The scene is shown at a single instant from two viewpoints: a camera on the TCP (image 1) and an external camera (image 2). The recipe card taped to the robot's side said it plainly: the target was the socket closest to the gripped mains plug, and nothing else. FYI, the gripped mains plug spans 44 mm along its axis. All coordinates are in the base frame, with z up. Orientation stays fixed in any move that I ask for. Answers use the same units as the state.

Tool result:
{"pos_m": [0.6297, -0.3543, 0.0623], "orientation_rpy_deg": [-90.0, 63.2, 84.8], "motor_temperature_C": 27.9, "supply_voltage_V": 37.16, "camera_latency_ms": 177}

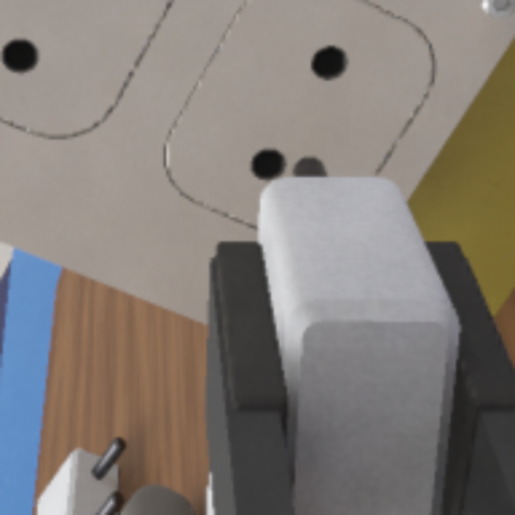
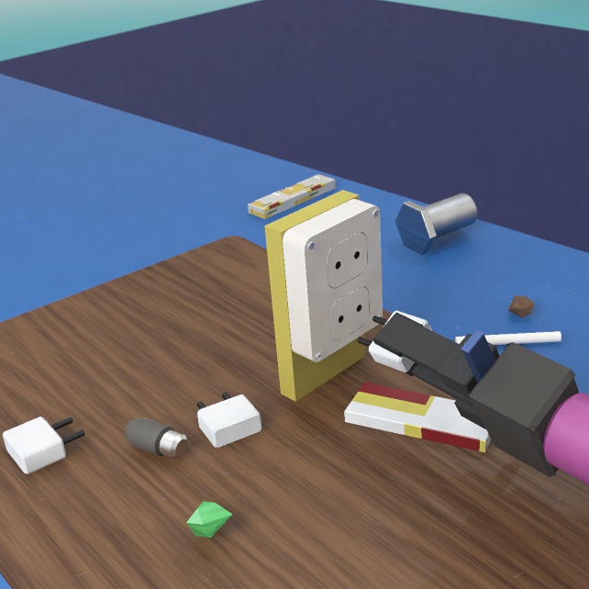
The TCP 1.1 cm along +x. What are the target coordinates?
[0.6407, -0.3543, 0.0623]
